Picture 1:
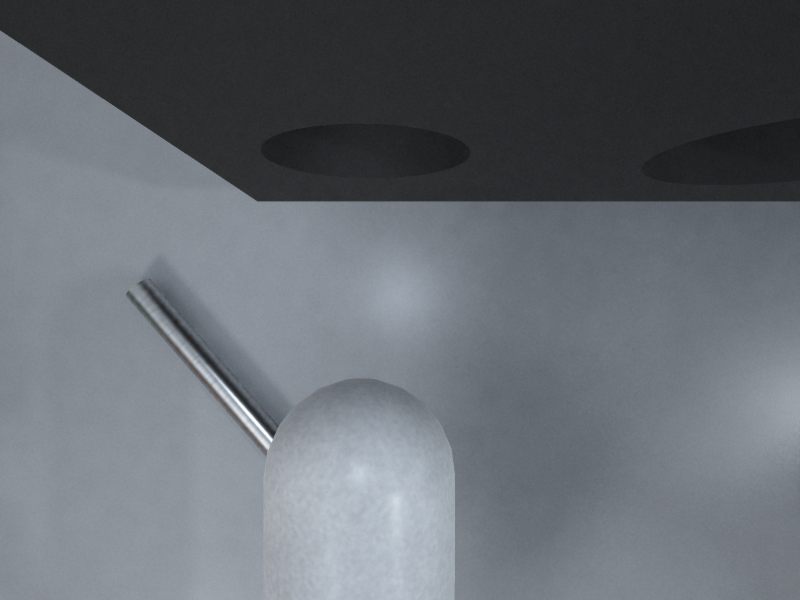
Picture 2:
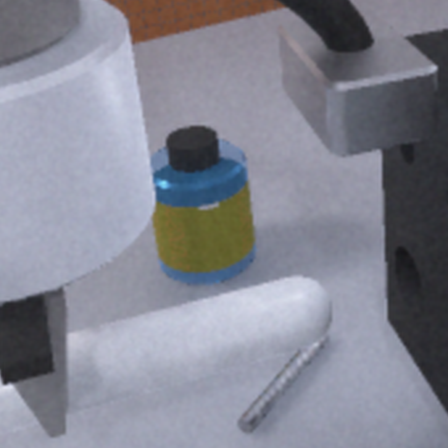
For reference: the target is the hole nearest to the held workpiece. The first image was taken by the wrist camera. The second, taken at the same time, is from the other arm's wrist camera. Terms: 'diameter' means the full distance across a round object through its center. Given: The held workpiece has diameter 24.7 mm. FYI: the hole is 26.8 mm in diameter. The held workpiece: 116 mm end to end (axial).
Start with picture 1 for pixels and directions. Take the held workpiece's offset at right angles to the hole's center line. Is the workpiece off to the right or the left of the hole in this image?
The left
